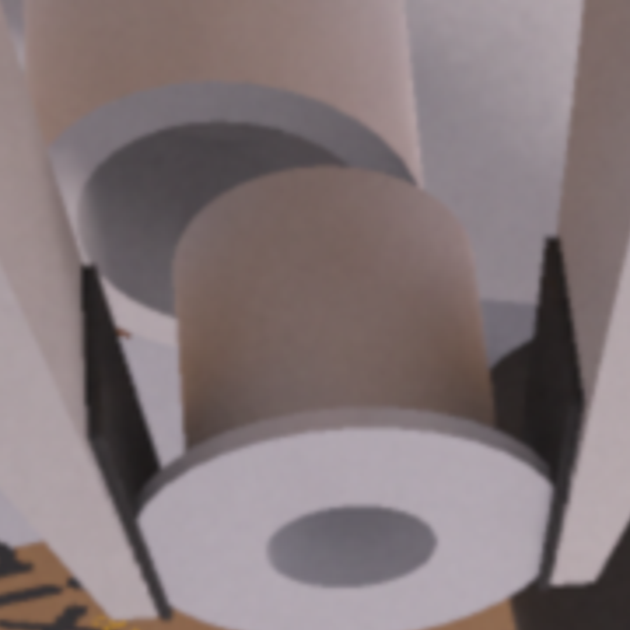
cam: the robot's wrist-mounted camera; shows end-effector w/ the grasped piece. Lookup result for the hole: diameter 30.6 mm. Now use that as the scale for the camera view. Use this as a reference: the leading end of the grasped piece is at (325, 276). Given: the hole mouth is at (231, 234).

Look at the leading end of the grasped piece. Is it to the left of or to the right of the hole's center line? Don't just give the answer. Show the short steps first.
Leading end at (325, 276), hole at (231, 234)
Gap along the axis ≈ 5.6 mm
Pushed straight in, it lands at (322, 229)
Its miss has a component of 90.7 px to the right
Scale that way ≈ 9.87 px/mm
Offset = 90.7 / 9.87 = 9.2 mm
Answer: Right

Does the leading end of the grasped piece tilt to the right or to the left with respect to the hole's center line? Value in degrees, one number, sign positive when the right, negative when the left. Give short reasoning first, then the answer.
Leading end at (325, 276)
30 mm back along its center line: (351, 540)
If it were straight, that would be at (347, 541)
The difference has a component of 4.2 px to the right
At about 10.51 px/mm, that's 4.2 / 10.51 = 0.4 mm
Its tail end leans asin(0.4 / 30) = 1° that way, so its leading end points to the left
Answer: -1

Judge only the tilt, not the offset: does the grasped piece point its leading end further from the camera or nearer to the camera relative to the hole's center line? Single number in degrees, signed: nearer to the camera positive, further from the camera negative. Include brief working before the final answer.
Leading end at (325, 276)
30 mm back along its center line: (351, 540)
If it were straight, that would be at (347, 541)
The difference has a component of 1.1 px nearer to the camera
At about 5.02 px/mm, that's 1.1 / 5.02 = 0.2 mm
Its tail end leans asin(0.2 / 30) = 0° that way
Answer: 0

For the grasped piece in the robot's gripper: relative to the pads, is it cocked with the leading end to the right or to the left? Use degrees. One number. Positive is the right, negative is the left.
0

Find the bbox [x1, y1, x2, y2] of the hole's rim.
[77, 121, 380, 327]

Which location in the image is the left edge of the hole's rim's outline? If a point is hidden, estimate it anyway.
(78, 236)

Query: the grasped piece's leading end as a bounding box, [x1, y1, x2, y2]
[173, 166, 472, 366]

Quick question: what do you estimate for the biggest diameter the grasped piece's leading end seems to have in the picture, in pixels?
300

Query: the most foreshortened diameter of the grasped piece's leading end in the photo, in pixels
198

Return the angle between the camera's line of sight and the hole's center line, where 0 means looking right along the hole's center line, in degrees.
51
